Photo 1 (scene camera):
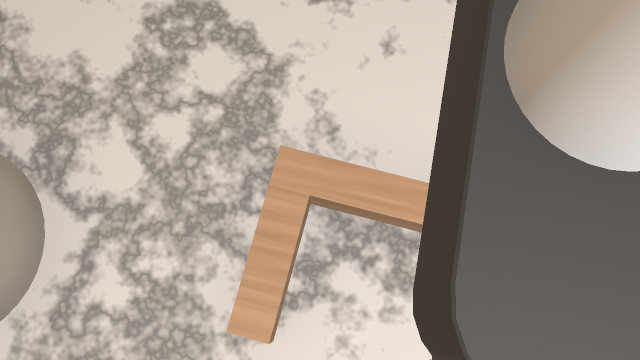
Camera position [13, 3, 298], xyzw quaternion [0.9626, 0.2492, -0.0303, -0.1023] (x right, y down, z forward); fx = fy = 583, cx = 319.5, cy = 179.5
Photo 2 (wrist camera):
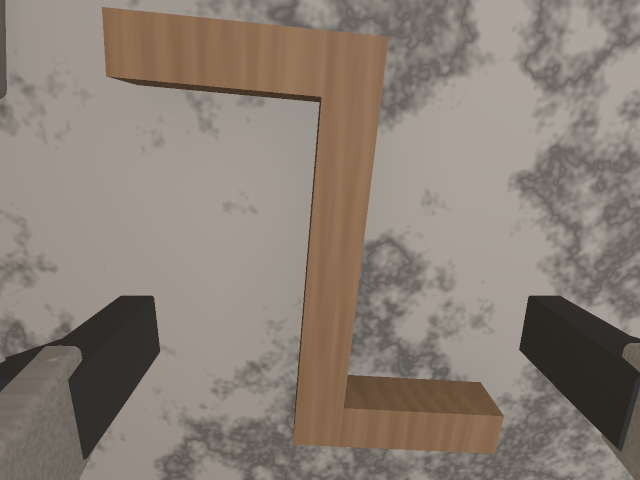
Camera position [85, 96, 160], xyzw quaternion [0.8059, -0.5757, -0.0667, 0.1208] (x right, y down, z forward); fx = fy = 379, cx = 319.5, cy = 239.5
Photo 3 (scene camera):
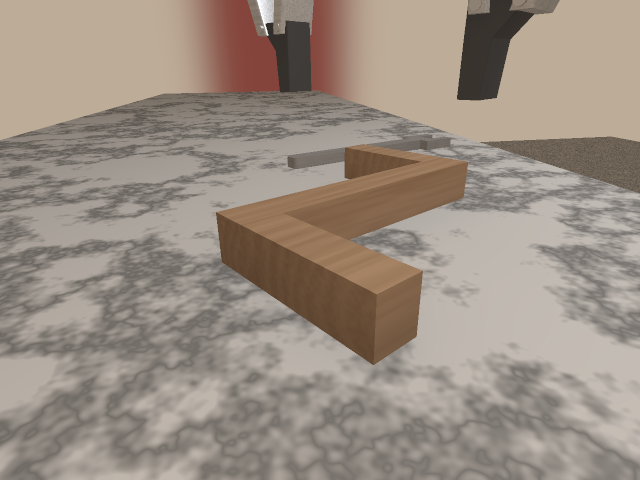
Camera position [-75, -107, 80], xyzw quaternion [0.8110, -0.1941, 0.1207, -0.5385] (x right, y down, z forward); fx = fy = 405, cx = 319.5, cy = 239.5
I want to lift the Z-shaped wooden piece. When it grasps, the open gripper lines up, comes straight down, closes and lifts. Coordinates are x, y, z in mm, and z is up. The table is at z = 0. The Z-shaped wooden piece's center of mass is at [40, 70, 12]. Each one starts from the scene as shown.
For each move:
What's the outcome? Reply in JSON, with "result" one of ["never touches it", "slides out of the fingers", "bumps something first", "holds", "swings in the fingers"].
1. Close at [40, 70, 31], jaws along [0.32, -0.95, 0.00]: {"result": "never touches it"}
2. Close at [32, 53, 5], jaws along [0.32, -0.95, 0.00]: {"result": "holds"}
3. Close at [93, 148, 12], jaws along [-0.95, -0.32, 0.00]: {"result": "holds"}
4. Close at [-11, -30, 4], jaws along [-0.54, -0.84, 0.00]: {"result": "slides out of the fingers"}
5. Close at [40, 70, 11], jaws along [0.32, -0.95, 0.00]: {"result": "holds"}
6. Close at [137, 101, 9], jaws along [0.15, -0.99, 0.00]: {"result": "never touches it"}
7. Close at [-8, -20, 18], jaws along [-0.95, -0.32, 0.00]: {"result": "holds"}
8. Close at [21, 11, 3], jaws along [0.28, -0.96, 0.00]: {"result": "bumps something first"}
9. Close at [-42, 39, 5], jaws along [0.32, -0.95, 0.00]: {"result": "bumps something first"}
